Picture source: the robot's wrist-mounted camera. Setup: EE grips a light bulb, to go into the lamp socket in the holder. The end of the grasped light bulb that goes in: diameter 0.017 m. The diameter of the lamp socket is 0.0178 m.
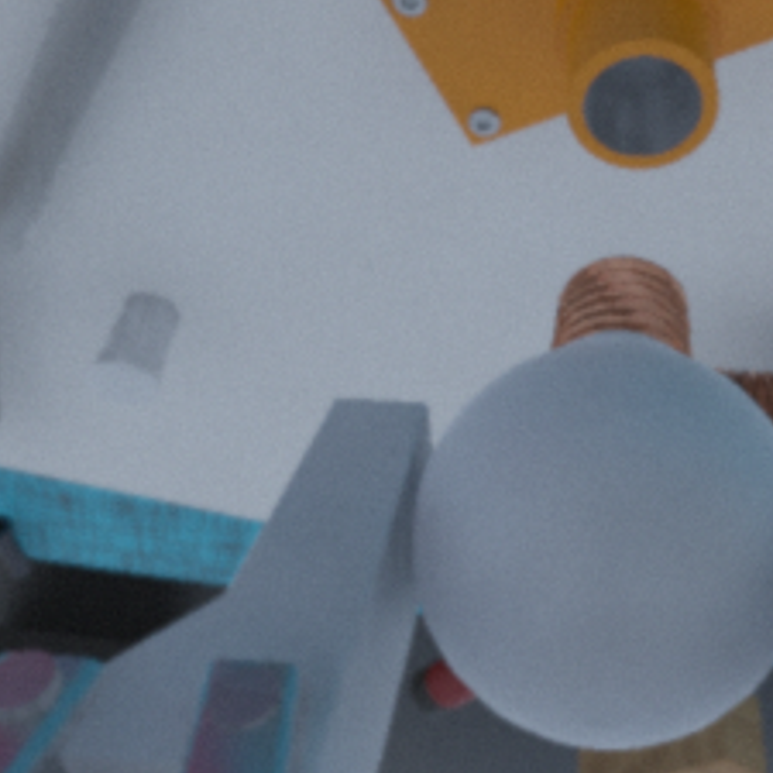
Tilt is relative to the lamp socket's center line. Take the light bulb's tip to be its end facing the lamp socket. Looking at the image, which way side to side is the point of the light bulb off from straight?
Right

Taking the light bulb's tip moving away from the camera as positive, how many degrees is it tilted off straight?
13°

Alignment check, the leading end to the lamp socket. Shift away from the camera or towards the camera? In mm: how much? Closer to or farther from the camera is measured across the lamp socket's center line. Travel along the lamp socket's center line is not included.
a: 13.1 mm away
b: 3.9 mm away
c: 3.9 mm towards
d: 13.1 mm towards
c

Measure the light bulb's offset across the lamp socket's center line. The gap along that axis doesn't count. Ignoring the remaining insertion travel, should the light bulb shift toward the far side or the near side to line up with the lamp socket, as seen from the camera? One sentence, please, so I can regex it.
It should shift toward the near side.
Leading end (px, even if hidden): (623, 310)
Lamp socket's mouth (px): (642, 108)
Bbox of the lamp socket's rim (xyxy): [582, 55, 702, 157]
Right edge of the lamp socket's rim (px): (703, 104)
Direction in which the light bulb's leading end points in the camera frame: [0.06, -0.58, 0.81]
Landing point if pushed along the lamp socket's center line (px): (616, 132)
